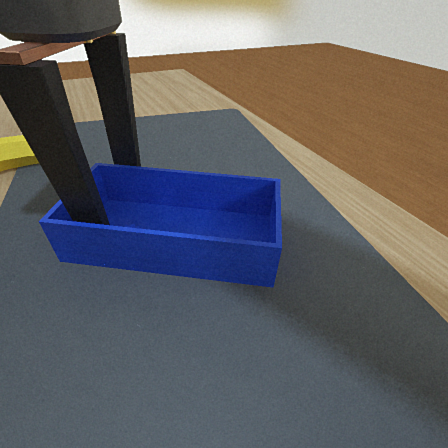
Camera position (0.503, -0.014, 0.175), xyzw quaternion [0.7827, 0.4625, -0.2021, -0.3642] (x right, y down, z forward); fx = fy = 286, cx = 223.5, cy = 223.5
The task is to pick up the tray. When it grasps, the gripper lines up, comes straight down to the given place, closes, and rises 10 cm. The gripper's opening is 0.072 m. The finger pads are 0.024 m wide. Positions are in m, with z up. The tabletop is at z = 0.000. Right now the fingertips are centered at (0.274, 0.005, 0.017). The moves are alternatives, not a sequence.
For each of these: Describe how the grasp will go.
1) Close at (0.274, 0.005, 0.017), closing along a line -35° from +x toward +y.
It's held firmly, and lifts cleanly.
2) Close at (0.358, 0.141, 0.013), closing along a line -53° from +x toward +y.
A finger hits the tray on the way in.
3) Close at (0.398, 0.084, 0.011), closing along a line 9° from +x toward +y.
It's held firmly, and lifts cleanly.
